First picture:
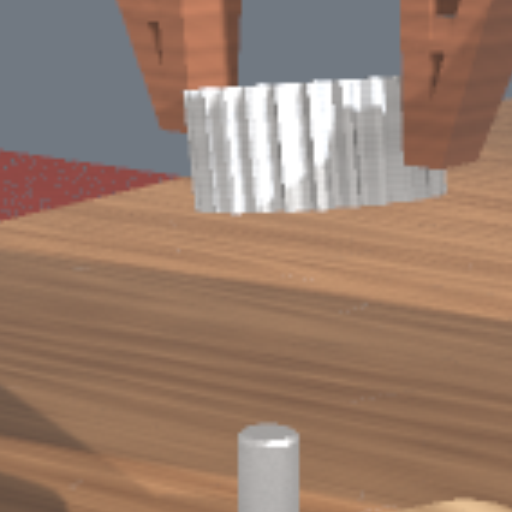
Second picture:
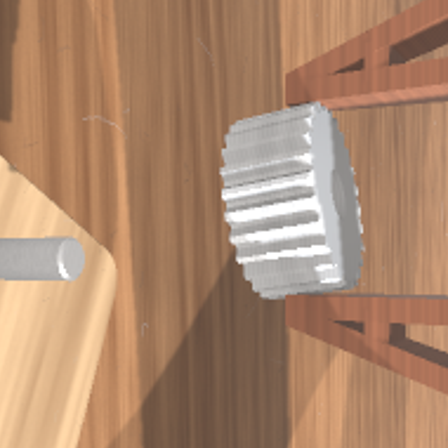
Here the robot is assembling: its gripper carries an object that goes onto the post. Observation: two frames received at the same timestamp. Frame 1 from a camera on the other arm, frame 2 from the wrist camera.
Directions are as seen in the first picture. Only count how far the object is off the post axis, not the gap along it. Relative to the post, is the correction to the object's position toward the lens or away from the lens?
Toward the lens

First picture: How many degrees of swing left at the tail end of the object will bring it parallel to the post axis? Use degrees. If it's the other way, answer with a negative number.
-5

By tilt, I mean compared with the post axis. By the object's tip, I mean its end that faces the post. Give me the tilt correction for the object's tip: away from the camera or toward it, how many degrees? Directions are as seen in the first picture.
Away from the camera, 7°

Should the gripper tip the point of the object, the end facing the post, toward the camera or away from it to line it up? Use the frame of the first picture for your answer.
Away from it

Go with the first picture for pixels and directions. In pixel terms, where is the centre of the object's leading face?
(321, 200)

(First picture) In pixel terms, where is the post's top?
(268, 432)

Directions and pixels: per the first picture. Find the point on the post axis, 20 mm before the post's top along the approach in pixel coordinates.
(267, 227)

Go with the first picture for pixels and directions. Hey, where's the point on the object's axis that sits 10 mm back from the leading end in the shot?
(313, 101)

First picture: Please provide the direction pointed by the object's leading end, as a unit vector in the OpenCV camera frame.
[0.06, 0.95, 0.30]

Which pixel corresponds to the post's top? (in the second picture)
(73, 259)

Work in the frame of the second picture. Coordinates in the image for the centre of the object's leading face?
(256, 210)

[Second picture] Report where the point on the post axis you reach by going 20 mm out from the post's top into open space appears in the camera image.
(205, 259)

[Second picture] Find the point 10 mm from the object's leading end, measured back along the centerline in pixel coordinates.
(324, 197)

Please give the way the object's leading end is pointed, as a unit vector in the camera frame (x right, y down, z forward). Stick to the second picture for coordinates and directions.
[-0.86, 0.15, 0.48]

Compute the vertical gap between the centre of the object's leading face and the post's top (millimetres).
18.7

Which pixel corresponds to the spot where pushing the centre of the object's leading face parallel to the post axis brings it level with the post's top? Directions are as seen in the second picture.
(145, 214)

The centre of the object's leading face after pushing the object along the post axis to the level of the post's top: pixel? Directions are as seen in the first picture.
(319, 373)
